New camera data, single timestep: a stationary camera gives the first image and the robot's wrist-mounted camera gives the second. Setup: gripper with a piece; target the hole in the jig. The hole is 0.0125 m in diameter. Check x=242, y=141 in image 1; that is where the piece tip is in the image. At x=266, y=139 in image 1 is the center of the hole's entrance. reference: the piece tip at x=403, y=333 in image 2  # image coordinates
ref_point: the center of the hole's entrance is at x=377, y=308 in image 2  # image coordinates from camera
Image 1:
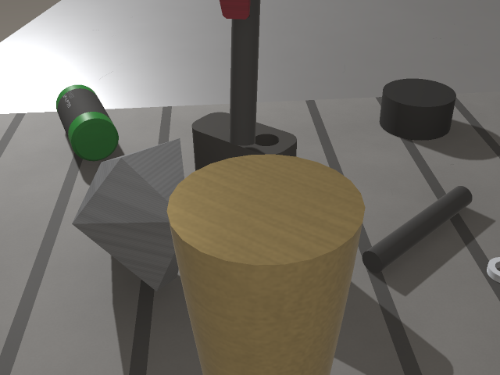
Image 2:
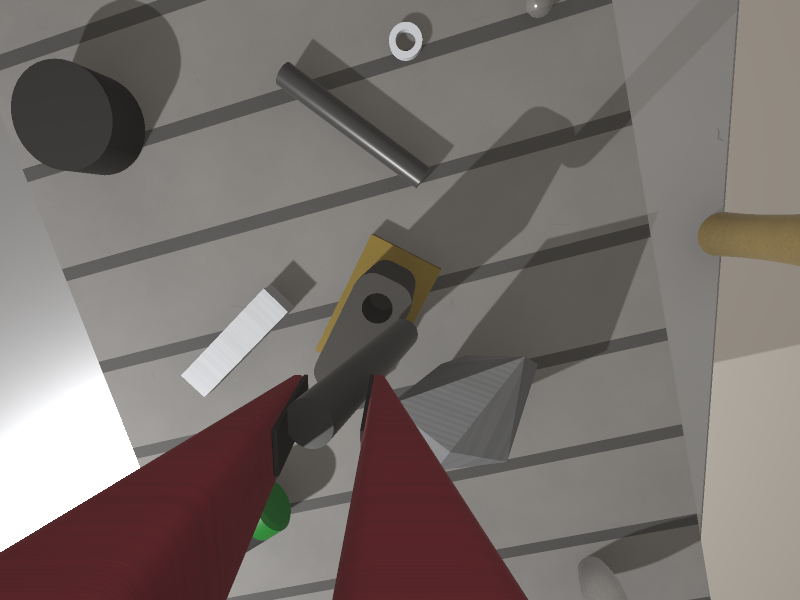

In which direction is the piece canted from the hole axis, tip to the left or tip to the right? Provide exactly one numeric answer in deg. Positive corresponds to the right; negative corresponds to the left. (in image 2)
11
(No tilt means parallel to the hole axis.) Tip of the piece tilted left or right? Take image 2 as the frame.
Right
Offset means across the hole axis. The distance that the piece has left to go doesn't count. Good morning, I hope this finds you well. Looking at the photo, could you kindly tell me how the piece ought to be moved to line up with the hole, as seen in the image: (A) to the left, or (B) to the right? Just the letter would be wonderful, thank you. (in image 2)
A
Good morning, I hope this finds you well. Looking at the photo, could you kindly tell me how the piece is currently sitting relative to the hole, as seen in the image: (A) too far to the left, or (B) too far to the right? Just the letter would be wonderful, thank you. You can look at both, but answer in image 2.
B
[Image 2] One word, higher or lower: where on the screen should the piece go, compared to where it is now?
higher
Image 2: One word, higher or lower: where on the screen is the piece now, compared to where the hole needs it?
lower
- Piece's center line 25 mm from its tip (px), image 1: x=243, y=87
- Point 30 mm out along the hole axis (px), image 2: x=367, y=326
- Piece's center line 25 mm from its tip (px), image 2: x=384, y=351
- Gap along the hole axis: 3.8 mm
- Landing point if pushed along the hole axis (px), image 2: x=403, y=331
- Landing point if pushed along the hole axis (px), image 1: x=242, y=149
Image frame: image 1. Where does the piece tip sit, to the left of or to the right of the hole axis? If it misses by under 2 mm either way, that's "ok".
Left
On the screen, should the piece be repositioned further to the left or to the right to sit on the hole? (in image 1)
It should be repositioned further to the right.
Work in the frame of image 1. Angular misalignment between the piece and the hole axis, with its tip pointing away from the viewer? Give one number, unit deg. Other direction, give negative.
-11
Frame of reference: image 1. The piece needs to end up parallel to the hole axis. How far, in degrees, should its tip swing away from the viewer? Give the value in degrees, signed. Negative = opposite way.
11
